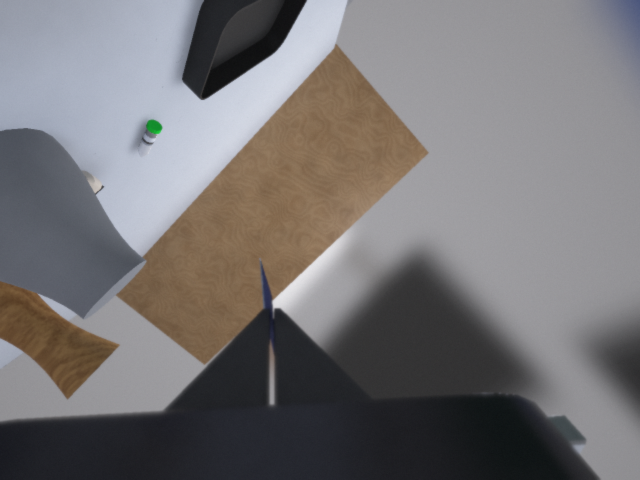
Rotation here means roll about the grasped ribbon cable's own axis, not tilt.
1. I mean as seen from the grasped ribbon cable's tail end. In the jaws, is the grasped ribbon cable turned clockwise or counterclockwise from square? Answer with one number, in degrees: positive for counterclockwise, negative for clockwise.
+3.8

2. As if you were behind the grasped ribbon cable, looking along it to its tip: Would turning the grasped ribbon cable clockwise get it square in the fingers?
yes

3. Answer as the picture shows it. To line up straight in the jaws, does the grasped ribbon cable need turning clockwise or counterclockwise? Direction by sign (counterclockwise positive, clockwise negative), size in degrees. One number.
-3.8

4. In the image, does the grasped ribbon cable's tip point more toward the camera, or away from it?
away
